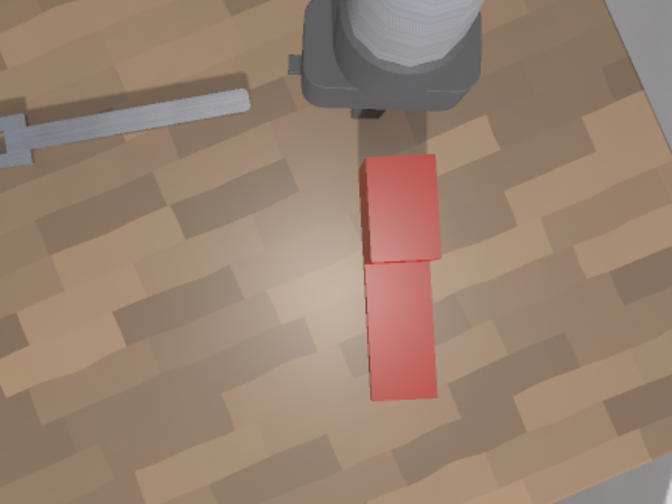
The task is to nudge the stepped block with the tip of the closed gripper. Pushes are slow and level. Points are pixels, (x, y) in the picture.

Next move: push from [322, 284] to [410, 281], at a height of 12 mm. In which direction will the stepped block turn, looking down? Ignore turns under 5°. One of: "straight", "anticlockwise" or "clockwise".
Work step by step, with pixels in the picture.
In the picture, it goes mostly right.
The center of mass is at [398, 240].
The push's line passes below the center of mass.
Pushing right, below the center of mass, turns it counterclockwise.
Answer: anticlockwise
